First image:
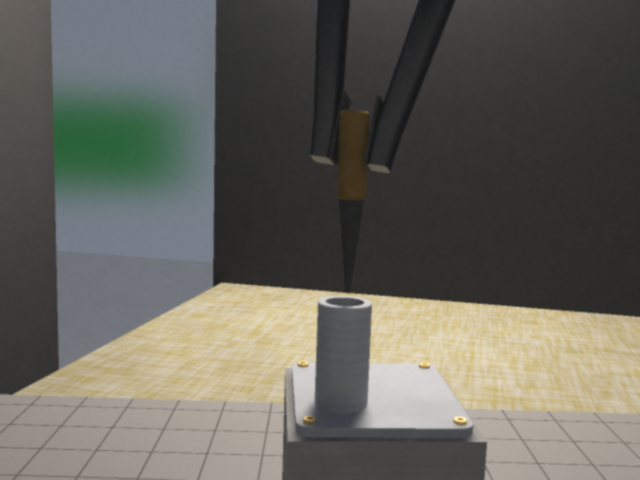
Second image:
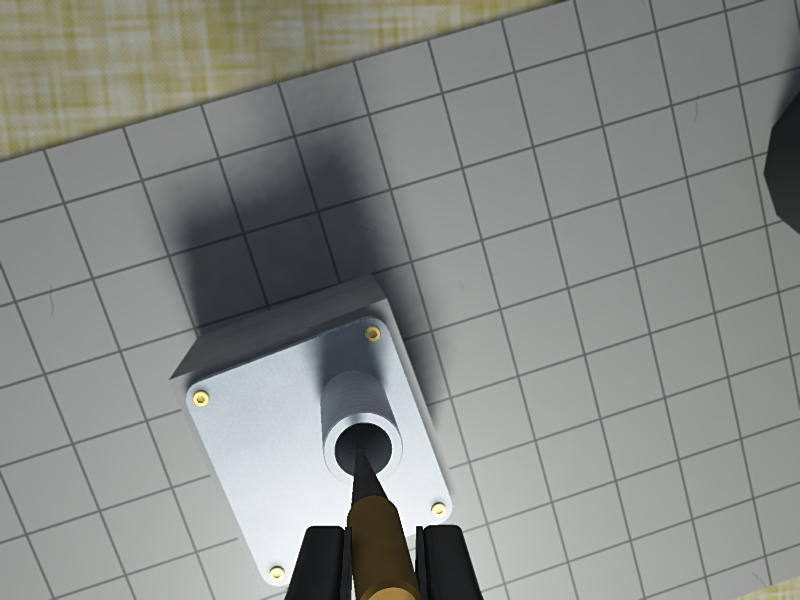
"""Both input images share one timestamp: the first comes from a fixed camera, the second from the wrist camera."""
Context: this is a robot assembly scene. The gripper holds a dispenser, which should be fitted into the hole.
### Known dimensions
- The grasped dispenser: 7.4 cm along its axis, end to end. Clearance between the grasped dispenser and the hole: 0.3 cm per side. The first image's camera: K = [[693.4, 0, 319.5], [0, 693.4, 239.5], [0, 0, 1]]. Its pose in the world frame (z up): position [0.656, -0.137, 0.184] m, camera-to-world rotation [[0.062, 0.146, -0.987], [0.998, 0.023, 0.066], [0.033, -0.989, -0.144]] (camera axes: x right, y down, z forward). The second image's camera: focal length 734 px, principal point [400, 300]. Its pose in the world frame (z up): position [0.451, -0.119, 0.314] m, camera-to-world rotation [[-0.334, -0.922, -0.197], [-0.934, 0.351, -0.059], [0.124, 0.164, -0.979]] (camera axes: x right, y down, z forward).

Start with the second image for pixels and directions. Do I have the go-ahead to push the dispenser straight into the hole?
Yes. It's lined up and straight, so push it straight in.
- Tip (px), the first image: [347, 293]
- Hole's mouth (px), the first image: [344, 301]
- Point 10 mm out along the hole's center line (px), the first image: [345, 278]
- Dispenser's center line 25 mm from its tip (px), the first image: [350, 233]
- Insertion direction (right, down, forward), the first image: [-0.03, 0.99, 0.14]
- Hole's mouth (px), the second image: [363, 450]
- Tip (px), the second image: [359, 451]
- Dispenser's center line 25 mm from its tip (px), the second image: [367, 491]
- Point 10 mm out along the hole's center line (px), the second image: [366, 463]
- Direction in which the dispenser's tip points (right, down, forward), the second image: [-0.13, -0.18, 0.97]
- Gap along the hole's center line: 4.1 mm
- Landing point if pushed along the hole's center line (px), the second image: [358, 446]
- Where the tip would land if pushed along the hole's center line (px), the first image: [347, 302]
